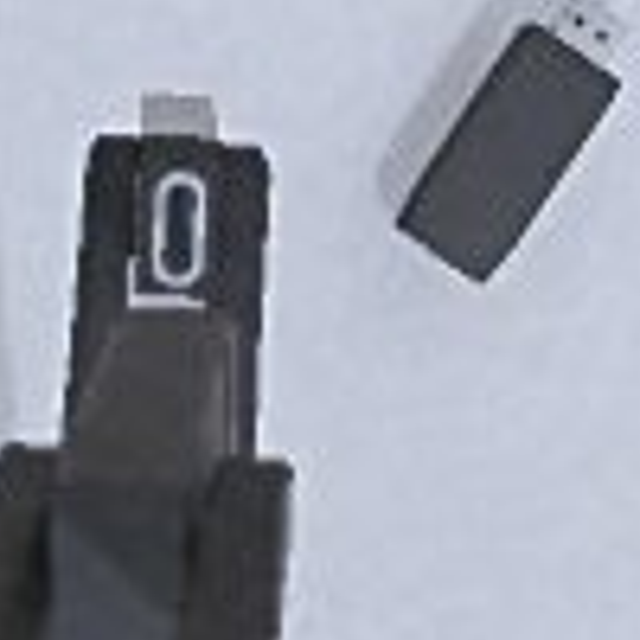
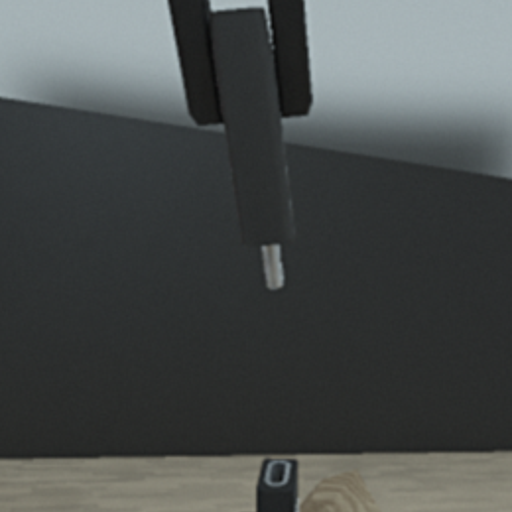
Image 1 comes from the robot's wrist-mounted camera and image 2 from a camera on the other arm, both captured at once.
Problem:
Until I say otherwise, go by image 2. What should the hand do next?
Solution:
Tilt the gripped item's tail end 7.1 deg to the right, pivoting on its tip. Roll it 4.6 deg clockwise, as seen from its tail end. Then guide it straight in.

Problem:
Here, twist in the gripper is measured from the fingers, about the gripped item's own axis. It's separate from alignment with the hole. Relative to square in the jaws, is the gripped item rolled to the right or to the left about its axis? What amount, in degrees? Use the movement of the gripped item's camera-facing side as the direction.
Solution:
3.0 deg right

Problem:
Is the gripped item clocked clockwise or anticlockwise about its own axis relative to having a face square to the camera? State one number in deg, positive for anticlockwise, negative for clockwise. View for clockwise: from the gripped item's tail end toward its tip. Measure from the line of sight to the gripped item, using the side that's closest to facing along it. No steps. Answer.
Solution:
-2.6
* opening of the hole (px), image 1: (179, 229)
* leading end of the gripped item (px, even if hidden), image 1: (187, 368)
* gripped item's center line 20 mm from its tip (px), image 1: (154, 474)
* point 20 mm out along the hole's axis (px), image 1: (183, 303)
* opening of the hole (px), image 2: (277, 472)
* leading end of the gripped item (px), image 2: (275, 282)
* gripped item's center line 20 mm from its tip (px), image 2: (257, 148)
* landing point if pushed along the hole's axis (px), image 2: (277, 472)
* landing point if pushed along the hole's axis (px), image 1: (178, 229)
